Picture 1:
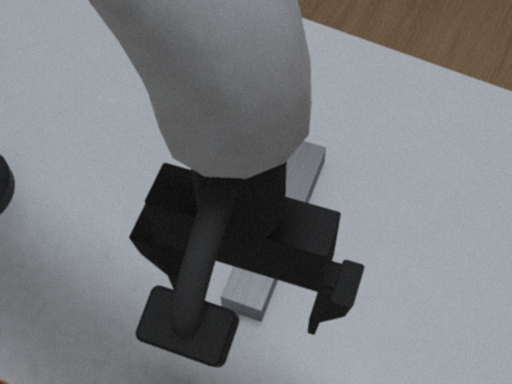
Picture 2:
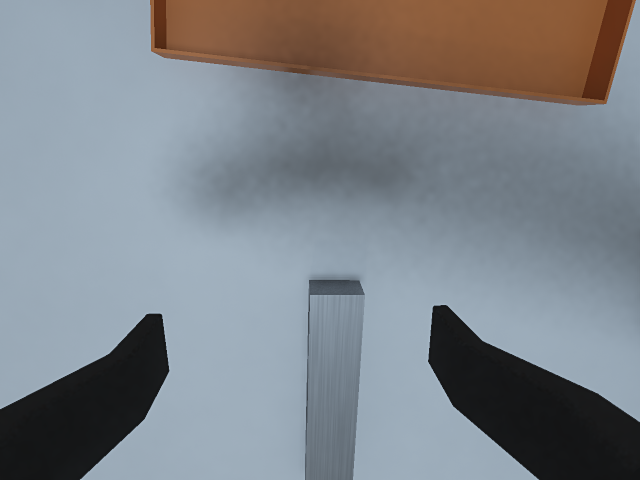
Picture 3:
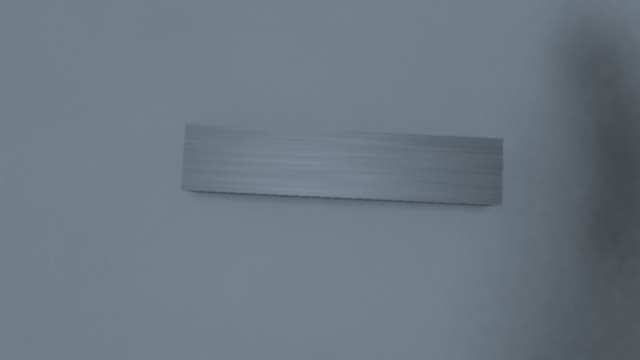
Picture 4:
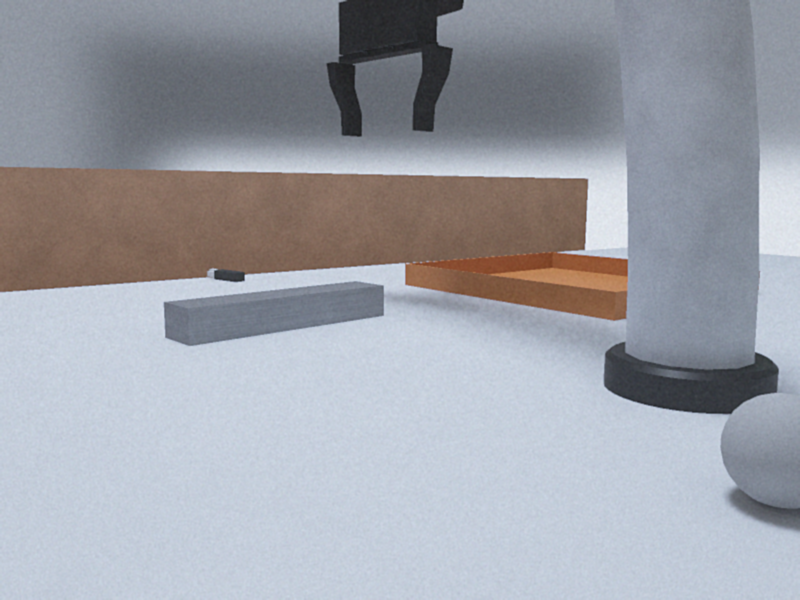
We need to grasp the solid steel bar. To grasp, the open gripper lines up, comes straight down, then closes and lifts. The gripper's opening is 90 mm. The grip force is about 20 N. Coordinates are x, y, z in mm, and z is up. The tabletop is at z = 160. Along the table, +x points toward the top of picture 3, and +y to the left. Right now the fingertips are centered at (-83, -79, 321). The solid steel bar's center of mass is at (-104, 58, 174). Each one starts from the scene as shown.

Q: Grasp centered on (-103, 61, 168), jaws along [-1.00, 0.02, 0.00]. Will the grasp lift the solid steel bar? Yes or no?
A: Yes

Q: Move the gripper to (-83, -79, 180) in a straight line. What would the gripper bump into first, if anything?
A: Nothing

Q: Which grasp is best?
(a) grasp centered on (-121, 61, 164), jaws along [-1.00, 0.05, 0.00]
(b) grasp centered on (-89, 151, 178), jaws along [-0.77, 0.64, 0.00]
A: (a)

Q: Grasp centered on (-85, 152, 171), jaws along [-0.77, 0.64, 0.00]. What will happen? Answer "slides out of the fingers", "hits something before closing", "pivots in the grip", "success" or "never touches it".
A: slides out of the fingers

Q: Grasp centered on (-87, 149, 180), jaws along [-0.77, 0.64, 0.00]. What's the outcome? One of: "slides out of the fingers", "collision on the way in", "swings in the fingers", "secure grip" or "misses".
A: slides out of the fingers

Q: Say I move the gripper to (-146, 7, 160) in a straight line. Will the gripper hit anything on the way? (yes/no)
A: yes

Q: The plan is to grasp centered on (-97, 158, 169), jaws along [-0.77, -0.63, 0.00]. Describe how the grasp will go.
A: It slips out as the fingers close.

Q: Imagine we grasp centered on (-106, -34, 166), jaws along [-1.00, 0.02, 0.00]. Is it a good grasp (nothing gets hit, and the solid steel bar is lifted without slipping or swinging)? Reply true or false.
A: false

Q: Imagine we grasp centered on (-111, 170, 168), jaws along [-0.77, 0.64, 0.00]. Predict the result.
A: A finger hits the solid steel bar on the way in.

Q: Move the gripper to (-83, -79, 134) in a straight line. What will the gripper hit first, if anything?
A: The table

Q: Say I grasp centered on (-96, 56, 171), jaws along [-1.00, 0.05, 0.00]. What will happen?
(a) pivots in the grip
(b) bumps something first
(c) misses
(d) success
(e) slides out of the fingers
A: d

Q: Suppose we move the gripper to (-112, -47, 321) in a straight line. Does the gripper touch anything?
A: No
